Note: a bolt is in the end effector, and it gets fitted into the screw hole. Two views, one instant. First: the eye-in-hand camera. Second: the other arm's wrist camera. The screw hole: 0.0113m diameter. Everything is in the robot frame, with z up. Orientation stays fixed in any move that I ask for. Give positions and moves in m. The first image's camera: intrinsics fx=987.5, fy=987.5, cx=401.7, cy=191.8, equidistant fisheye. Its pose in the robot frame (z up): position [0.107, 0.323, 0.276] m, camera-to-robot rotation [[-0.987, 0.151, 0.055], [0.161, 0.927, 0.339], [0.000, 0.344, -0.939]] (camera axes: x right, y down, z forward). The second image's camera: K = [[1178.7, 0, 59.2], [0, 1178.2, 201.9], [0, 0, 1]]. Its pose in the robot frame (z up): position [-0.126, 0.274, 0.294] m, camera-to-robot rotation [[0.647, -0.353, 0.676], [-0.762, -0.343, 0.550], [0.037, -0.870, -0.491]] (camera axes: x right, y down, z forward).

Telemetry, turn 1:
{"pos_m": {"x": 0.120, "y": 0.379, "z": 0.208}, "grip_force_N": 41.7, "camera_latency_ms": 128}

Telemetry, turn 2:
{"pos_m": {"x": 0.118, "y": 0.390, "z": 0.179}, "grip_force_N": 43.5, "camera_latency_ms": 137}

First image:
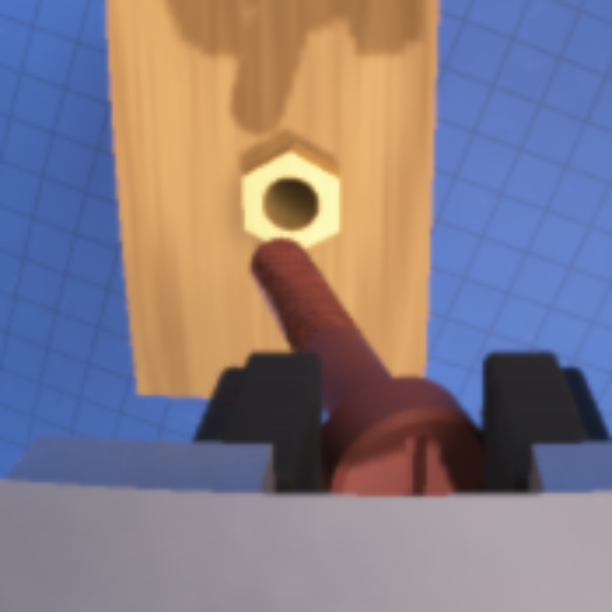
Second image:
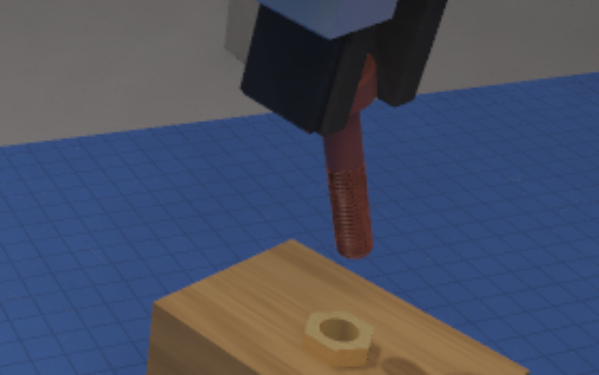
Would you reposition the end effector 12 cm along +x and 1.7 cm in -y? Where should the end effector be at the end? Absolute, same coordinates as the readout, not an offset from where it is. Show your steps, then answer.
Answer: Now at {"x": 0.118, "y": 0.390, "z": 0.179}
Move by {"x": 0.120, "y": -0.017, "z": 0.000}
x: 0.118 + 0.120 = 0.238
y: 0.390 - 0.017 = 0.373
z: 0.179 + 0.000 = 0.179
So: {"x": 0.238, "y": 0.373, "z": 0.179}

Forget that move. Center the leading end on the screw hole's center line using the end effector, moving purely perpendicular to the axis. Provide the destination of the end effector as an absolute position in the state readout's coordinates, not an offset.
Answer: {"x": 0.119, "y": 0.390, "z": 0.179}
